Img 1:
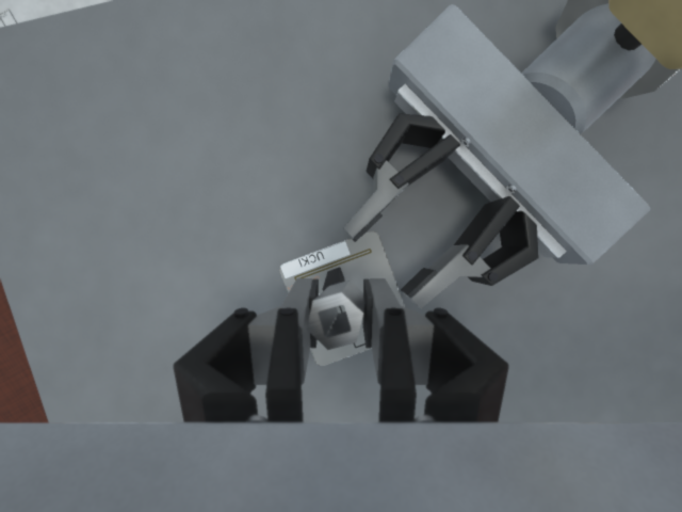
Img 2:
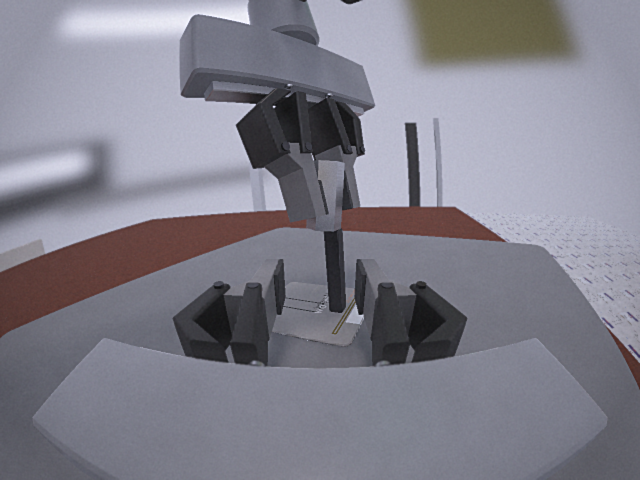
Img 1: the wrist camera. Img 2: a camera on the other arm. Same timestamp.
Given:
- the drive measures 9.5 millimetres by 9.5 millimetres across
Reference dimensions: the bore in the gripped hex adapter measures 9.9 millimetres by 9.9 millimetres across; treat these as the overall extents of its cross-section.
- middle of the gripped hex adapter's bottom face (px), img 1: (344, 301)
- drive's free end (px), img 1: (334, 294)
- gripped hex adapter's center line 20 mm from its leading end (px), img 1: (340, 309)
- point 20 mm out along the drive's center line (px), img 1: (333, 304)
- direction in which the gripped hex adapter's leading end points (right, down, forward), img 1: [0.10, -0.03, 0.99]
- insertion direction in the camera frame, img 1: [0.00, -0.10, 0.99]
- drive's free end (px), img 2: (333, 229)
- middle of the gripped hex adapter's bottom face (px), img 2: (323, 228)
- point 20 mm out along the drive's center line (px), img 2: (330, 197)
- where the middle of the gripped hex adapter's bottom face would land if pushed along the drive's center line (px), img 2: (323, 230)
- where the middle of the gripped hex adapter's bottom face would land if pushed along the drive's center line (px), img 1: (344, 300)
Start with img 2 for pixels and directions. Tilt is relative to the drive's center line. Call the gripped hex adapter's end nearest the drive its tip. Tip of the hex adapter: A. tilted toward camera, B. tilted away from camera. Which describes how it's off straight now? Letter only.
A
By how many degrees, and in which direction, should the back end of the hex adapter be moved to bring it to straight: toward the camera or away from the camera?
2°, toward the camera
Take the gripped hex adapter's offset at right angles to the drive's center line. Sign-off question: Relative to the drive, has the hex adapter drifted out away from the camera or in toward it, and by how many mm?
In toward the camera, 2 mm
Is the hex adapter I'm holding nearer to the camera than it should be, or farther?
It's nearer than it should be.
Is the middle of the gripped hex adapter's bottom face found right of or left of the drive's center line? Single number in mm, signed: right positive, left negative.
-6
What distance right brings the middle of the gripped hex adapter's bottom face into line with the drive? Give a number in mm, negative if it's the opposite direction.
+6
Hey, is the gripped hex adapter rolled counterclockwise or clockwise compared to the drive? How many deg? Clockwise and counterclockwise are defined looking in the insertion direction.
3° clockwise
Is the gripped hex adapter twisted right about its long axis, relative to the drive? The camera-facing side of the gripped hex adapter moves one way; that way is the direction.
no
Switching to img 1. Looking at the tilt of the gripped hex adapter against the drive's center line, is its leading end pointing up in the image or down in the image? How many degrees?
4° down
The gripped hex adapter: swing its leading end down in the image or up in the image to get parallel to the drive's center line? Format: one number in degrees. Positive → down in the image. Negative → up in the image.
-4
